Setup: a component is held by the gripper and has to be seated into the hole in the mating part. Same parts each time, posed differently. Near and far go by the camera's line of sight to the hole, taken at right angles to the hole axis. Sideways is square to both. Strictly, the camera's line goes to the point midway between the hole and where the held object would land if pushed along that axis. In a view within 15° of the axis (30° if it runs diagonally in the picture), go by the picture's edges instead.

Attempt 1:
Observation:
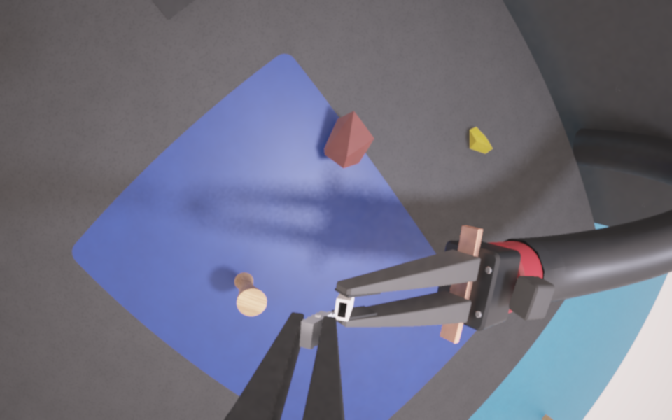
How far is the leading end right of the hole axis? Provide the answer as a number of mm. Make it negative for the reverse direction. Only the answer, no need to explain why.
-3.0
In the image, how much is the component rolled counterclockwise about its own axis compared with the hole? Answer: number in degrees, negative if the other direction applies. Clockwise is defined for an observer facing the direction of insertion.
2
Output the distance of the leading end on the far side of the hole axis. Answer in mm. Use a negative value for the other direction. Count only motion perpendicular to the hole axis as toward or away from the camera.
3.1
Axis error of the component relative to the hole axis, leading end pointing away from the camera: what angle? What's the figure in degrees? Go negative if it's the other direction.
4
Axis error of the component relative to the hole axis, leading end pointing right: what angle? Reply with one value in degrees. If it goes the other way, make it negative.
13
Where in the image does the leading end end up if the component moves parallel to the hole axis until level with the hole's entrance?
[334, 312]
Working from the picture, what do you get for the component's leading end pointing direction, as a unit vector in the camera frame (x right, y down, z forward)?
[0.33, 0.07, 0.94]

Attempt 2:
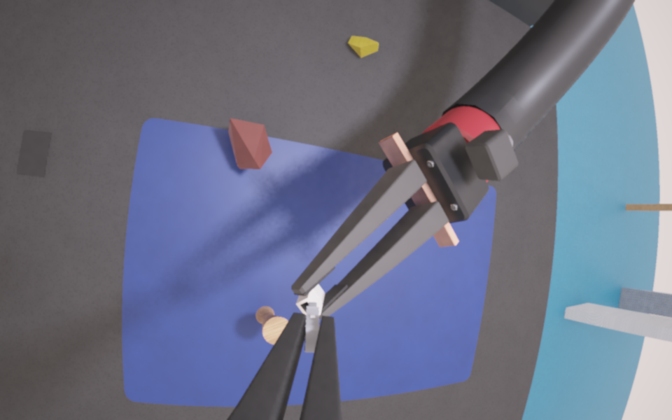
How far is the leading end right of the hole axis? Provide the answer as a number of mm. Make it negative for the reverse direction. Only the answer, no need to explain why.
2.0
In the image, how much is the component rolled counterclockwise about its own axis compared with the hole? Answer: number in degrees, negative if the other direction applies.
-37
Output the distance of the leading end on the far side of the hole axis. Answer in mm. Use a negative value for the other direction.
-3.7
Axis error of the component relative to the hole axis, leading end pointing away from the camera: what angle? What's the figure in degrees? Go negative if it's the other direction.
7
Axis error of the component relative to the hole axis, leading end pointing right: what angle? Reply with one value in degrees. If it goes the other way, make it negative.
-6
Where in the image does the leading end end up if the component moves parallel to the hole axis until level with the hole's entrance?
[313, 304]
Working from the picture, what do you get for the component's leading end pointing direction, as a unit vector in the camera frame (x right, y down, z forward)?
[-0.05, -0.17, 0.98]
